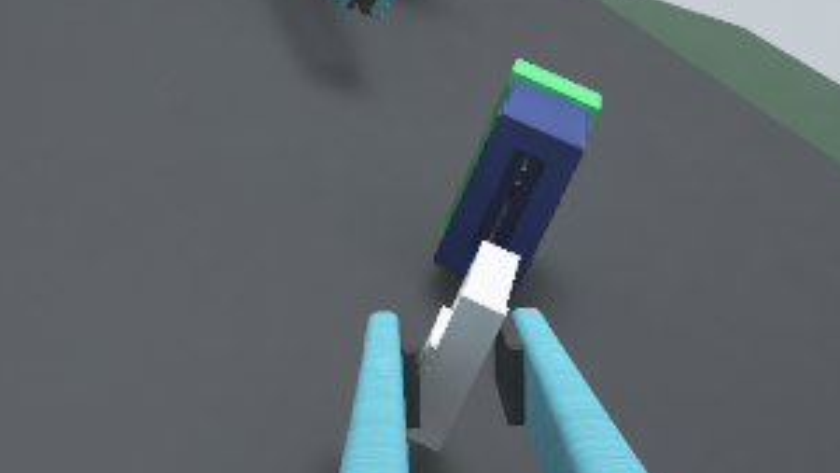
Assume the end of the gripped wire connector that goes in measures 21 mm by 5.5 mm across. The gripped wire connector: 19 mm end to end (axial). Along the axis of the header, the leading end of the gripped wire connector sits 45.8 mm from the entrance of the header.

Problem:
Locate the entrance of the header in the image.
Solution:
(506, 207)

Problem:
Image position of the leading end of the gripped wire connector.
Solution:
(472, 308)

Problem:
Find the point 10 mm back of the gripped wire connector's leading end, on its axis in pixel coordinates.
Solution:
(461, 341)

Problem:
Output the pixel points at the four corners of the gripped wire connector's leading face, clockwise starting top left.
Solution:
(483, 239), (519, 256), (462, 373), (428, 357)

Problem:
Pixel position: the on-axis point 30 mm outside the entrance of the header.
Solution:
(486, 267)

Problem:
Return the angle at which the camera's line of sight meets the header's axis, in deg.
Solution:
19

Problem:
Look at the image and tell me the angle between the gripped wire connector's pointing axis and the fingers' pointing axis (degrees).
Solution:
17

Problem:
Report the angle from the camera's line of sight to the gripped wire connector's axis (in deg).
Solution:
28

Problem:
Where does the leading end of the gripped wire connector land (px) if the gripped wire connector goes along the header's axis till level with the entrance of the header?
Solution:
(506, 207)

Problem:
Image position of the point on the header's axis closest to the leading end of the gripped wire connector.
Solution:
(472, 307)

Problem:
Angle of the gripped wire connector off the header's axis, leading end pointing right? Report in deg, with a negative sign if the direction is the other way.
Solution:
0

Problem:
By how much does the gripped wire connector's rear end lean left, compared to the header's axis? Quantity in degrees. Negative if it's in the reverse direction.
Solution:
0

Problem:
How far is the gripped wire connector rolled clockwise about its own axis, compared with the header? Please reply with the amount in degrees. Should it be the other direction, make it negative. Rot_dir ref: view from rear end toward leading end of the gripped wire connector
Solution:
0

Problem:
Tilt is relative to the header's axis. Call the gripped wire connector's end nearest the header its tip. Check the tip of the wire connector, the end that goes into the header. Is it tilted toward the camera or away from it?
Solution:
Toward the camera

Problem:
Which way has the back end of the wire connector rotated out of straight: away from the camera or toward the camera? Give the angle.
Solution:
Away from the camera, 4°

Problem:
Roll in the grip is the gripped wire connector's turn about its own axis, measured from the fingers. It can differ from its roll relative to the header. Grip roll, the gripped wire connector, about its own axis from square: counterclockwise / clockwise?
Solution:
clockwise
